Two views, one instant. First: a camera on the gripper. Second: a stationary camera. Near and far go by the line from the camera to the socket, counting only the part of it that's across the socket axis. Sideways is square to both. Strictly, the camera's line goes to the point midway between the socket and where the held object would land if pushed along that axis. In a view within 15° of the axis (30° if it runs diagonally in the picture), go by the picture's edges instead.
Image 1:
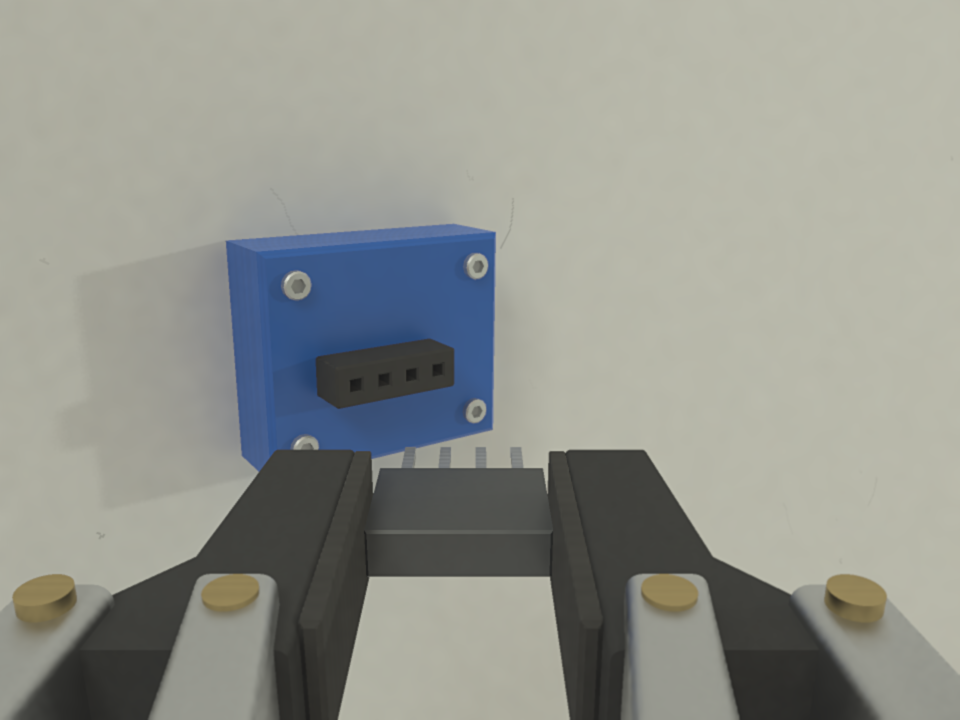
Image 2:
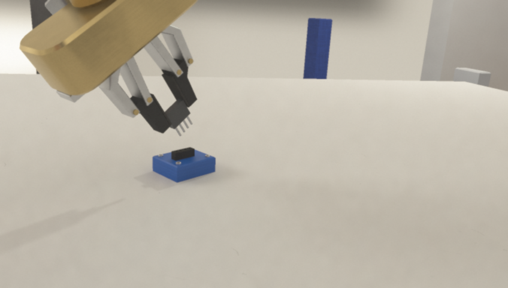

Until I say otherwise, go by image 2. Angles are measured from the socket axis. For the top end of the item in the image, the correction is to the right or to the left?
right
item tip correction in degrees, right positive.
-25.2
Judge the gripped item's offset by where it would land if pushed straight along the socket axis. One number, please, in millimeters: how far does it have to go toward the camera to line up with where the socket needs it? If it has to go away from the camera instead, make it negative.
-5.1 mm
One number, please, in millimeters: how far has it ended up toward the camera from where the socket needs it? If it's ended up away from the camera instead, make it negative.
+5.1 mm
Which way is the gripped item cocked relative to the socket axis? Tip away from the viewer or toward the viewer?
away
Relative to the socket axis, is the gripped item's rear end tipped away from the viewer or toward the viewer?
toward
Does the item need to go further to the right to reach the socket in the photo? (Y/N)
N
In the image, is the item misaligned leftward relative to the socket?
No
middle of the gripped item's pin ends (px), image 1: (463, 451)
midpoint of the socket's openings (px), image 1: (398, 377)
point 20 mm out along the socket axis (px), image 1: (467, 412)
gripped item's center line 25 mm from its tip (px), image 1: (459, 541)
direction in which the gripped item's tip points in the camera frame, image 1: [0.00, -0.32, 0.95]
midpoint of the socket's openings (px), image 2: (183, 149)
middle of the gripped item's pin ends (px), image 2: (186, 129)
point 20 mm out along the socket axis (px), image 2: (183, 128)
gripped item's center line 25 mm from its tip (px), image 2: (173, 109)
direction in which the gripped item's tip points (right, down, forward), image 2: [0.32, 0.68, 0.66]
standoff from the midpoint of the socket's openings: 20.6 mm
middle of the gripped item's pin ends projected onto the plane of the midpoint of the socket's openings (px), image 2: (186, 151)
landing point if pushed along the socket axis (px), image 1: (394, 411)
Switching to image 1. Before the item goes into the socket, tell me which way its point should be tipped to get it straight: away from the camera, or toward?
Toward
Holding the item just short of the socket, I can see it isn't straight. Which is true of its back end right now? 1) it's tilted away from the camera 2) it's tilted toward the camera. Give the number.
2
